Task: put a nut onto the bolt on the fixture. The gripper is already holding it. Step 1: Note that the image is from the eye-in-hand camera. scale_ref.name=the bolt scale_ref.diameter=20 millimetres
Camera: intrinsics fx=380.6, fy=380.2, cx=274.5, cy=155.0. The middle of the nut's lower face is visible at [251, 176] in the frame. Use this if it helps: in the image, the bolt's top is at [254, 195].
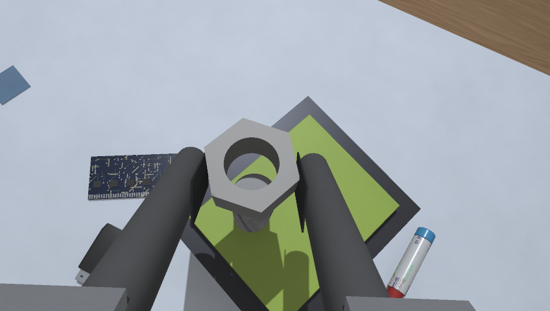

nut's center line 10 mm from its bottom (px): [251, 169]
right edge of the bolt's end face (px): [276, 196]
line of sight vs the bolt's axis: 11 deg
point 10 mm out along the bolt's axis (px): [255, 190]
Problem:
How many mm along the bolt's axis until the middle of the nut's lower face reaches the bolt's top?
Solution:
Unclear when looking along the axis: about 0 to 13 mm. A look from the side would help.
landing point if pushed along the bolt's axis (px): [251, 178]
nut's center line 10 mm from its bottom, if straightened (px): [252, 170]
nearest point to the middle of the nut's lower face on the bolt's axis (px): [254, 193]
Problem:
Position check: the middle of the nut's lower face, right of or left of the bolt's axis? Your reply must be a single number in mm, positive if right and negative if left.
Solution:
-1.2
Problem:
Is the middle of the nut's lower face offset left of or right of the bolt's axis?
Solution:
left
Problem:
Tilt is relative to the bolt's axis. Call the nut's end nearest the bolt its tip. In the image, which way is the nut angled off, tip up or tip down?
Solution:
Tip down
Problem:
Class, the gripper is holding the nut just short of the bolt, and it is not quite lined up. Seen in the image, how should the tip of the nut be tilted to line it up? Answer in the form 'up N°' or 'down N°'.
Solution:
up 3°
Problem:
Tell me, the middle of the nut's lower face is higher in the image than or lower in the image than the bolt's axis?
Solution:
higher
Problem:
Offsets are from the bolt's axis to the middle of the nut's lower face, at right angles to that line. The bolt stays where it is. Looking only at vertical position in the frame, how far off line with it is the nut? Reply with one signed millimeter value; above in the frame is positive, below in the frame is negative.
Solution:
+7.1 mm
